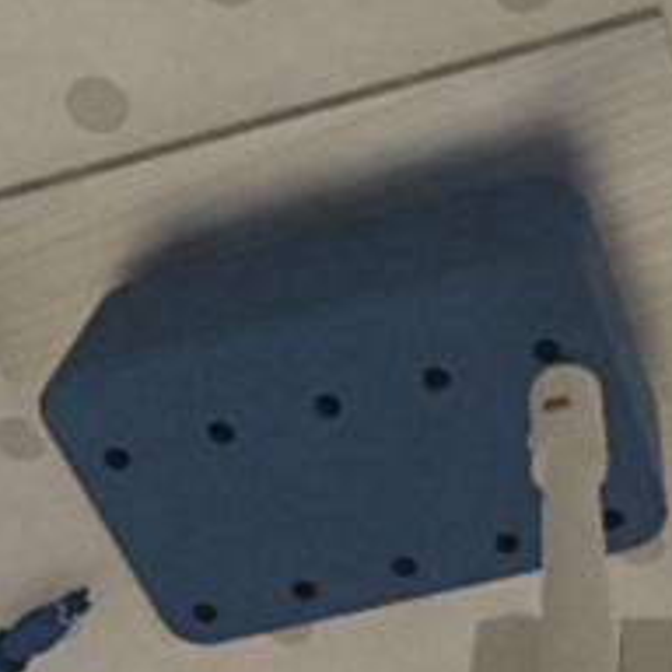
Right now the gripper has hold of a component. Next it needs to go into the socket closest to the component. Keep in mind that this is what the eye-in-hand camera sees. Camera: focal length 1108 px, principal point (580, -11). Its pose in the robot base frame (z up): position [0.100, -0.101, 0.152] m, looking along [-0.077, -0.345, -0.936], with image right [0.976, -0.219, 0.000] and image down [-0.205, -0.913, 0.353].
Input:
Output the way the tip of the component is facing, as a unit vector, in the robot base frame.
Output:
[-0.06, -0.04, -1.00]
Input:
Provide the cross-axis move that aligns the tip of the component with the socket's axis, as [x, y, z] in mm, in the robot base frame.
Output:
[-3.1, -2.8, 0.0]
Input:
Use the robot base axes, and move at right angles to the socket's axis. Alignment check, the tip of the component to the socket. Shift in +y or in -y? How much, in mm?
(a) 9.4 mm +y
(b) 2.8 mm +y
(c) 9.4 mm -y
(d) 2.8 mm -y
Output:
d
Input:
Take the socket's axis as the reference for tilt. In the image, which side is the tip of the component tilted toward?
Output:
Left
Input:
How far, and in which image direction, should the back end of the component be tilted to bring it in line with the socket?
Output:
3° to the left
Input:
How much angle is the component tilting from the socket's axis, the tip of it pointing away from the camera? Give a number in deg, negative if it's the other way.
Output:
+3
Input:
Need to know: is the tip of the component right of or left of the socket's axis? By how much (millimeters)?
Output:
right, 2.3 mm
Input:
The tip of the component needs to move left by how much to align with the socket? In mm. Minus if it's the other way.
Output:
+2.3
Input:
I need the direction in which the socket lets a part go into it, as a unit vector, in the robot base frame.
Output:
[0.00, 0.00, -1.00]
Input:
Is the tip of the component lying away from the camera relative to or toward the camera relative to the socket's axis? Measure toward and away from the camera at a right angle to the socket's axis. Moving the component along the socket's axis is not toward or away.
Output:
toward
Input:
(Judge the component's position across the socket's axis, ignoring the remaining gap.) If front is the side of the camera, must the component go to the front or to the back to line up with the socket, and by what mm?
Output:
To the back, 3.5 mm.
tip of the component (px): (563, 357)
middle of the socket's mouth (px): (547, 351)
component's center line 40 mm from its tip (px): (576, 610)
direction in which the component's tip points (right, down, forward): [-0.05, -0.31, 0.95]
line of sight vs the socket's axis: 39 degrees
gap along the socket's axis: 5.4 mm
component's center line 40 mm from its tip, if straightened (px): (558, 625)
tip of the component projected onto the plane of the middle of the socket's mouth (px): (564, 331)
